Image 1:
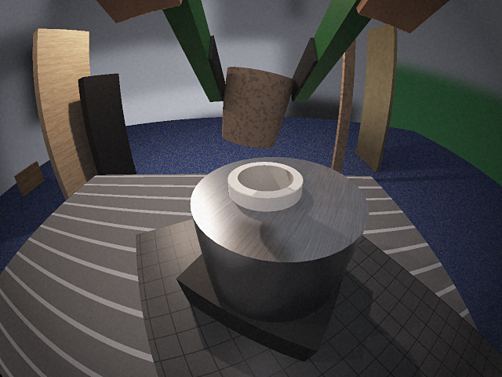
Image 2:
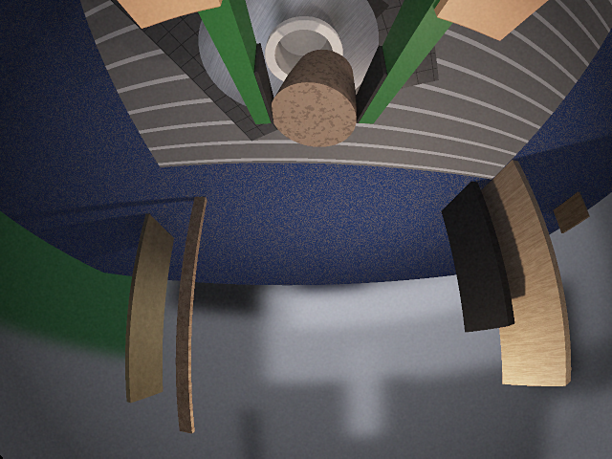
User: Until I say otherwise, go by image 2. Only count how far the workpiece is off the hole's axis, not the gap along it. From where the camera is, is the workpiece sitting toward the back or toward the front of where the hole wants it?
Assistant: back
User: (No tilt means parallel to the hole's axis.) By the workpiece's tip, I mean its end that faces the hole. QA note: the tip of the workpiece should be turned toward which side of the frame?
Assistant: Left
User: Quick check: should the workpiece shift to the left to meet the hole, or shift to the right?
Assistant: It should shift to the left.
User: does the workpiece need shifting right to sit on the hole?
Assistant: no
